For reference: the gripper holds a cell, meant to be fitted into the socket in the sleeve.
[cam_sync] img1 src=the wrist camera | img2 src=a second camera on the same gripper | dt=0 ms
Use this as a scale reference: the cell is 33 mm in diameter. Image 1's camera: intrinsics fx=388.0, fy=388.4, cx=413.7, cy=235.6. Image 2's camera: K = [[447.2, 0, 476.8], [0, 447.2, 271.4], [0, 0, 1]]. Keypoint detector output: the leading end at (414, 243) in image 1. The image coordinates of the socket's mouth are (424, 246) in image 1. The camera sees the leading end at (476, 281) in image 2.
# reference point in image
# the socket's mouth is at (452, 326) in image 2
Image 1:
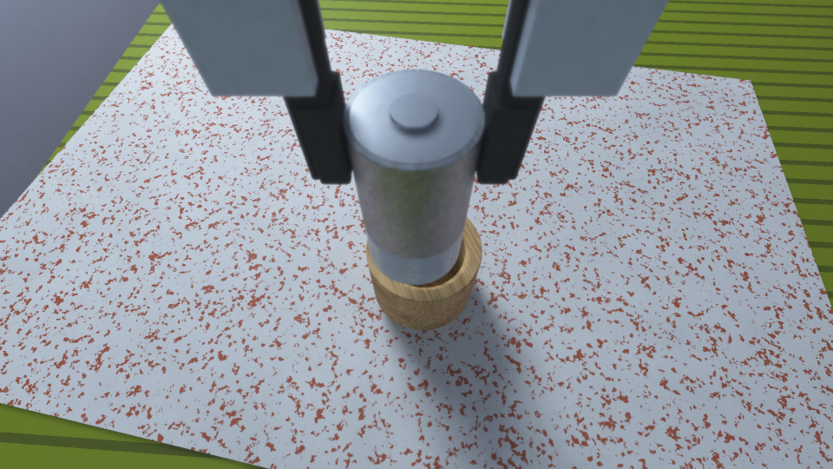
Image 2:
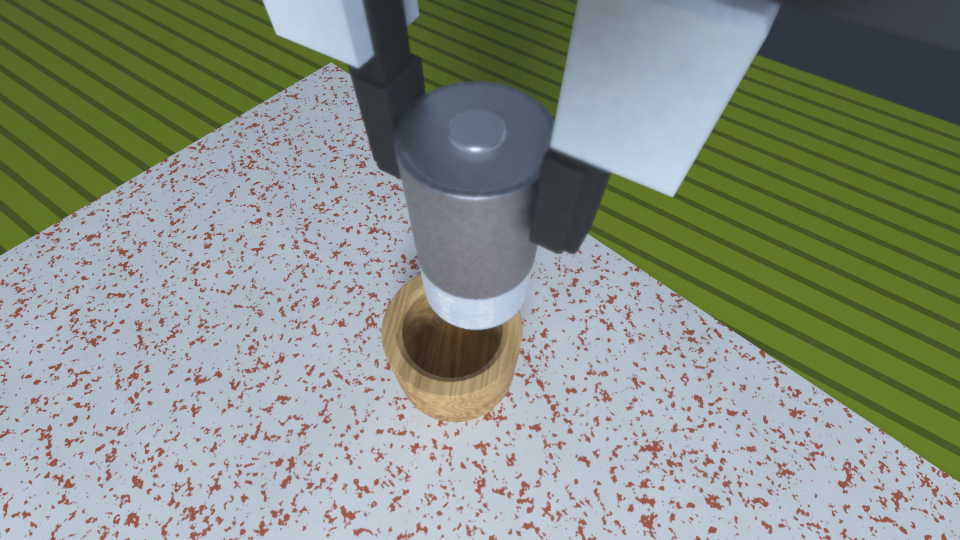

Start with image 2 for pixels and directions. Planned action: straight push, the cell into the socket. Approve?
Not yet. Shift the cell 8.9 mm left and 5.8 mm toward the camera. Then slide it straight in.
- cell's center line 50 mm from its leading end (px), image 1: (414, 147)
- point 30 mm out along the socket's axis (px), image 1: (425, 206)
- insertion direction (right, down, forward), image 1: [0.00, 0.51, 0.86]
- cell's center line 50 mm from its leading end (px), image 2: (476, 171)
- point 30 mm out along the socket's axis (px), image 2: (447, 285)
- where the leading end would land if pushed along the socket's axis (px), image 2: (476, 309)
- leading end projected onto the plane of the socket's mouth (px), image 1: (414, 267)

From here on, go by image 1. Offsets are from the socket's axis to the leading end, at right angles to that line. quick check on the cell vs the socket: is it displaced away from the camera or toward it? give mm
toward the camera, 9.9 mm

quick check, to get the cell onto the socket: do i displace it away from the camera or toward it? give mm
away from the camera, 9.9 mm
